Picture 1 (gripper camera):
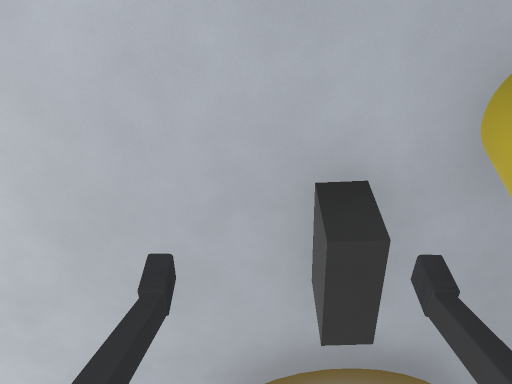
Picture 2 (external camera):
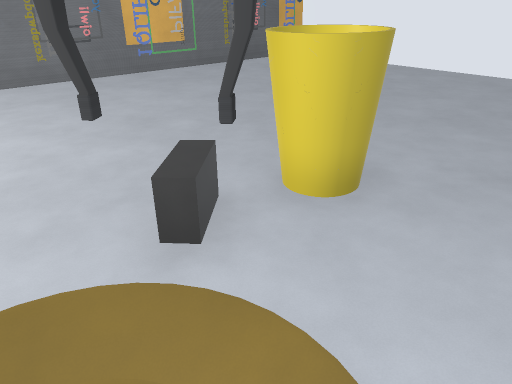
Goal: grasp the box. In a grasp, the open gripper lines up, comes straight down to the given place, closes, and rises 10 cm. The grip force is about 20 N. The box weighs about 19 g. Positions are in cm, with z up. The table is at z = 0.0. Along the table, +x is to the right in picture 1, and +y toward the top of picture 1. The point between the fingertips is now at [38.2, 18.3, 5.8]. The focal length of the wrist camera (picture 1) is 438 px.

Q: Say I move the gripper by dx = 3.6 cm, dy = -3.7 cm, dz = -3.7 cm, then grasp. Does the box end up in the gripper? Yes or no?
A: Yes

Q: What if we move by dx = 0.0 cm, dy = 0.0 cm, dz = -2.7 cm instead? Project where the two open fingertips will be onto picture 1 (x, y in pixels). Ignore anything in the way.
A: [184, 221] and [394, 221]

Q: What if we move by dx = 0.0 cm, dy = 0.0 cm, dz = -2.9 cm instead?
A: [184, 218] and [393, 219]

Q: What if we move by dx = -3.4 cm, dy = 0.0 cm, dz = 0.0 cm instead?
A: [85, 266] and [324, 267]

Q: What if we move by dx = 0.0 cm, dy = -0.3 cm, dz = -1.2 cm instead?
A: [180, 250] and [402, 251]

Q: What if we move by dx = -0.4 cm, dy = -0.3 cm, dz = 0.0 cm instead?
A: [165, 271] and [402, 272]

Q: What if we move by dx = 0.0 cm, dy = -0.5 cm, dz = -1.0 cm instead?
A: [180, 258] and [403, 259]

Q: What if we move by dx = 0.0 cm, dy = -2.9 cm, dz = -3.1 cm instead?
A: [191, 264] and [381, 265]

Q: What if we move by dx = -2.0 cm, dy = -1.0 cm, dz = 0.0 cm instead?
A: [126, 285] and [357, 286]
